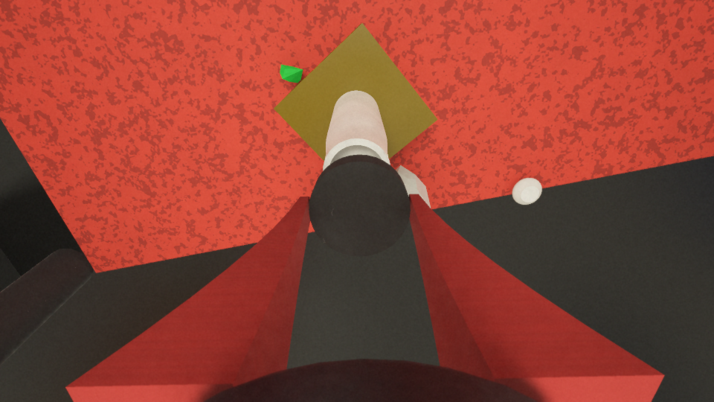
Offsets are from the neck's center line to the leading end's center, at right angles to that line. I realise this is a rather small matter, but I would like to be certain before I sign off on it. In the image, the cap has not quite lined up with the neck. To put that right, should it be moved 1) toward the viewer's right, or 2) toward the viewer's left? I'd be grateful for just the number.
2

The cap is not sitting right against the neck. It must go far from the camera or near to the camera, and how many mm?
Far from the camera, by 1 mm.

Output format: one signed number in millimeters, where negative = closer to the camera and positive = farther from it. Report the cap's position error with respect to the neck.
-1

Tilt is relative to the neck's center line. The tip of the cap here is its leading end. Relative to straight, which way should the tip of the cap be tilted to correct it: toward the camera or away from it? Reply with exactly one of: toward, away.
toward

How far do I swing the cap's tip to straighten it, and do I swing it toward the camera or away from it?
5°, toward the camera
